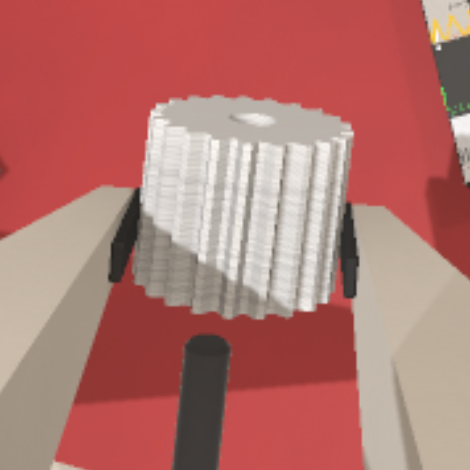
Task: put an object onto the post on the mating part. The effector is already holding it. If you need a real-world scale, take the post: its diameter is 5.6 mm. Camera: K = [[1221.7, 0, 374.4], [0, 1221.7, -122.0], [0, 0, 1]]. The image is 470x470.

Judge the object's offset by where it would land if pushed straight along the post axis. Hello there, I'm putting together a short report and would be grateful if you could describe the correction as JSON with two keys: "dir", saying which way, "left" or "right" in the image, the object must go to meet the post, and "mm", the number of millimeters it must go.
{"dir": "left", "mm": 2}

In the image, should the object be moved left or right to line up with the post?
Left

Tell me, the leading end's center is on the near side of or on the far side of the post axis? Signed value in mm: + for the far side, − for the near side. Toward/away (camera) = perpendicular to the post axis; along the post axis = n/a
-1

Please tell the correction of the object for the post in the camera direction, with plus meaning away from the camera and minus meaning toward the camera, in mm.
+1 mm

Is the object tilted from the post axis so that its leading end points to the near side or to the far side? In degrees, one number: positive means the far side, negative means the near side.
-0.3

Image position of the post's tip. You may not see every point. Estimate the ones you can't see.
[208, 341]

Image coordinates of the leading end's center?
[234, 279]

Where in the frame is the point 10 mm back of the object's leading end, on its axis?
[244, 196]

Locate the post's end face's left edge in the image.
[190, 340]

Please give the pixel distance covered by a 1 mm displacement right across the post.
8.4

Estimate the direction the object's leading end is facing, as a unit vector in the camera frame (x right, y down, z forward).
[-0.12, 0.99, 0.02]

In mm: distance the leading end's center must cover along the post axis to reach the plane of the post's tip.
8 mm

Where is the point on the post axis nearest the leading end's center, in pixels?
[215, 274]

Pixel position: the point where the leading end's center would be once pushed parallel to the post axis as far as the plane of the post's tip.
[227, 346]
